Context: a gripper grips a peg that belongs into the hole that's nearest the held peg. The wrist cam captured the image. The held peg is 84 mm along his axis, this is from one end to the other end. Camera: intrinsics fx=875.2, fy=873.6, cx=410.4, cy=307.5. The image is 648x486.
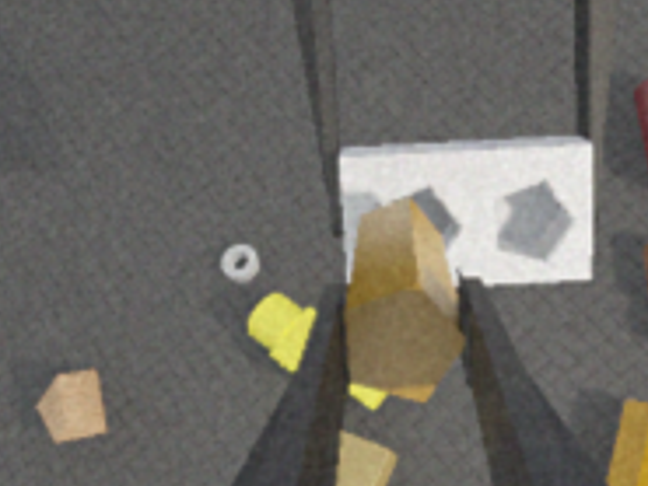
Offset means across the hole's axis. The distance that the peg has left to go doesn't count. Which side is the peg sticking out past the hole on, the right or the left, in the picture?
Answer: left
